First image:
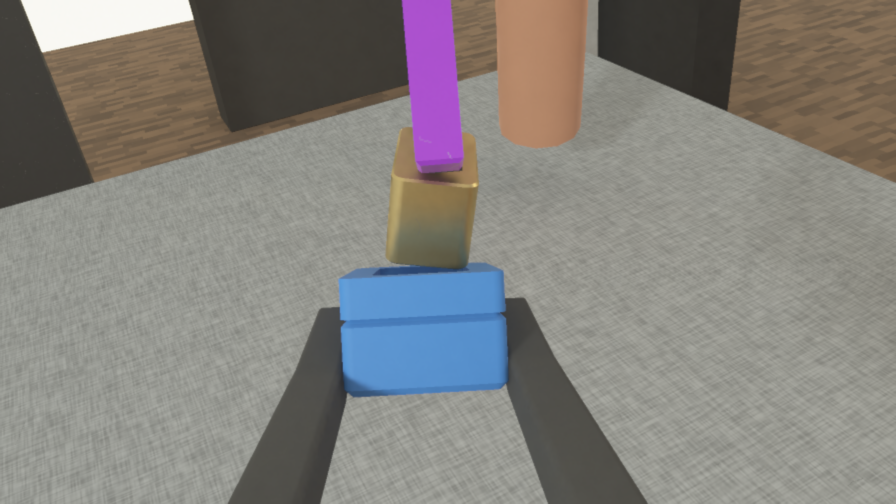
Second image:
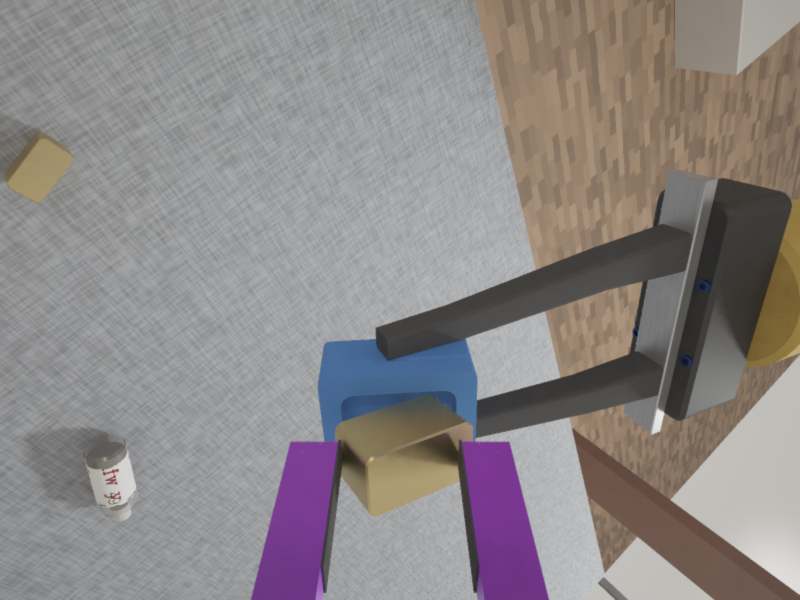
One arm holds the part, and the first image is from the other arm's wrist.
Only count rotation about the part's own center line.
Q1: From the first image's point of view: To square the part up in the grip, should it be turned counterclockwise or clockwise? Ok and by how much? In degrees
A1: 3° clockwise

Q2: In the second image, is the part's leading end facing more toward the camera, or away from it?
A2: away

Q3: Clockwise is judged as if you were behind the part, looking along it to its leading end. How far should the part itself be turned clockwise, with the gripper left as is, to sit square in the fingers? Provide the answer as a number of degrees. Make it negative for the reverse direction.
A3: 3

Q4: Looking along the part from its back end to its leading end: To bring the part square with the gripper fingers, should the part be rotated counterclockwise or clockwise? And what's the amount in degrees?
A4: 3° clockwise

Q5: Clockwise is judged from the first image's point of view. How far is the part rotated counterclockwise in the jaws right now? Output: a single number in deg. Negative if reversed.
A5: 3
